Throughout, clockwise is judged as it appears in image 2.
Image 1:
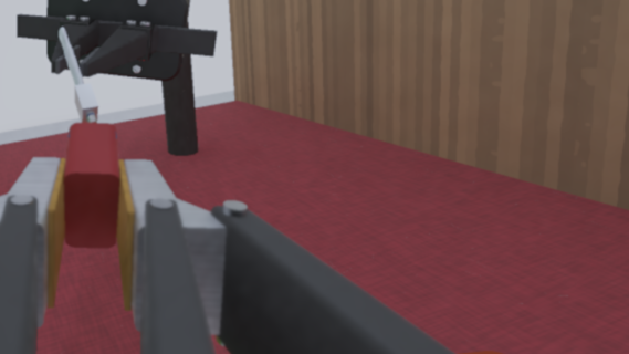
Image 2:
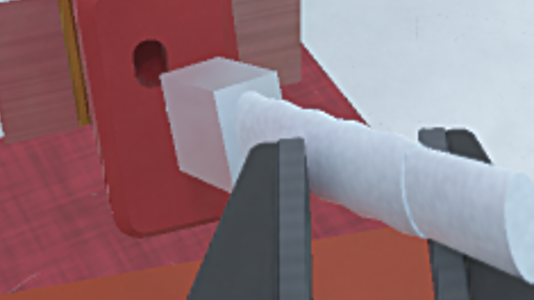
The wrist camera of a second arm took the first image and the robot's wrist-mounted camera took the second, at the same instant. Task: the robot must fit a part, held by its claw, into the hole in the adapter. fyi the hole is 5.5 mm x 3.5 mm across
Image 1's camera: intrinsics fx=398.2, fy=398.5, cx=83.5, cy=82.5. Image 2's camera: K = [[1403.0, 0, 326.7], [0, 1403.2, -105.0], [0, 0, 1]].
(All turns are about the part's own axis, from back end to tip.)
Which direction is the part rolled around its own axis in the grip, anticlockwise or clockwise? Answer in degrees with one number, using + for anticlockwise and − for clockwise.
8
